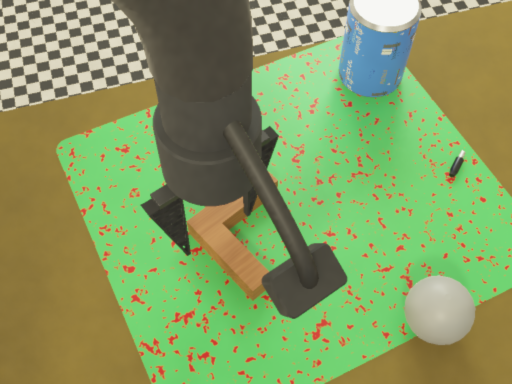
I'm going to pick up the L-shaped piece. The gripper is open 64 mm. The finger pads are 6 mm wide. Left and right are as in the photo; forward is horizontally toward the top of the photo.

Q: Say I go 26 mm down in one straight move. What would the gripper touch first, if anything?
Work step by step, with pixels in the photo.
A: Path of the gripper's tip: (217, 232) to (219, 245)
Height above the table: 44 mm to 18 mm
Nothing is in the way.
Answer: Nothing
